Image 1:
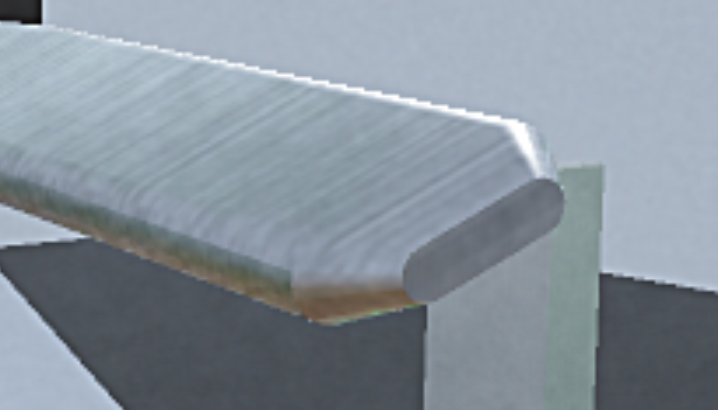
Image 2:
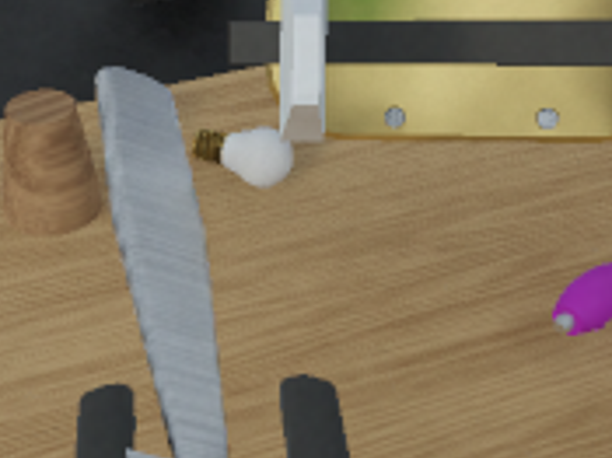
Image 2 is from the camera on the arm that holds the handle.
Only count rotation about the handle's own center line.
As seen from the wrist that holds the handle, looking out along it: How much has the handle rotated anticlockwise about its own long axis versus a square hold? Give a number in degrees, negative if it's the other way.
-26.6

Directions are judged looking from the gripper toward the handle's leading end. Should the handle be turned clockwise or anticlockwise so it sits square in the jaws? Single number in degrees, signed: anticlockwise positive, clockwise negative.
26.6

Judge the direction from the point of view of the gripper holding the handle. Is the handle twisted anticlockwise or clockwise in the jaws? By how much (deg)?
Clockwise, 26.6°
